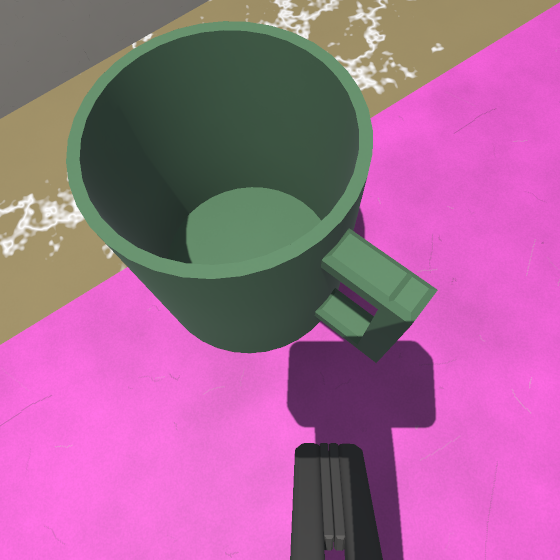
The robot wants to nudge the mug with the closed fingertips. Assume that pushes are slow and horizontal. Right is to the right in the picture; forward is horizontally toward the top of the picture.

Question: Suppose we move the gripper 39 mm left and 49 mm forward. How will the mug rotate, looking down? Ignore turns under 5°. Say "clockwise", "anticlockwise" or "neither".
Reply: clockwise
